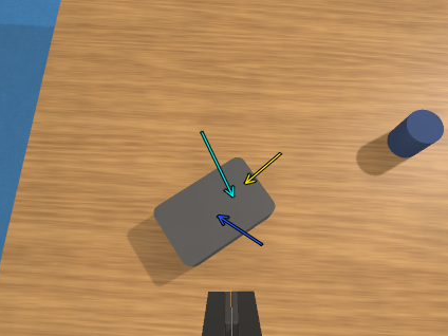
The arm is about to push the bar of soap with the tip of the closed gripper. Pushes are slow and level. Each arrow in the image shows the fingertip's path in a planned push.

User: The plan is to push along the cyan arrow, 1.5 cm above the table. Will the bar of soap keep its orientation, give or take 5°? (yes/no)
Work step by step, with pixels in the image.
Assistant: The push goes from [201, 132] to [232, 196].
In the image, it goes mostly down.
The center of mass is at [215, 212].
The push's line passes right of the center of mass.
Pushing down, right of the center of mass, turns it clockwise.
Answer: no
